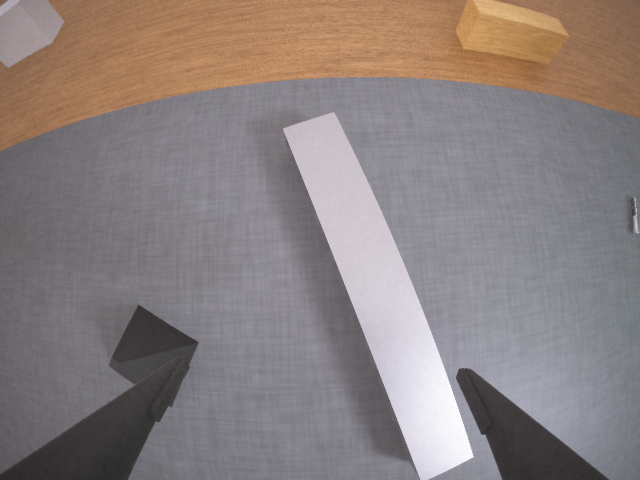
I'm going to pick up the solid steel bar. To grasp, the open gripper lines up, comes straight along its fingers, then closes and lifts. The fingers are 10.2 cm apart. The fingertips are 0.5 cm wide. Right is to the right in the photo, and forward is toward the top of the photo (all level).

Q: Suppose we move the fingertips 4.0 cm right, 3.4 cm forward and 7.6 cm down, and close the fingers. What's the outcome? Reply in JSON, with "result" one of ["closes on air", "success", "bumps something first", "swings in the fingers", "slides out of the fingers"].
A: {"result": "slides out of the fingers"}

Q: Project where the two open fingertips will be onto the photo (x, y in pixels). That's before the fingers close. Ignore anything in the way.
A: [305, 290] and [465, 293]
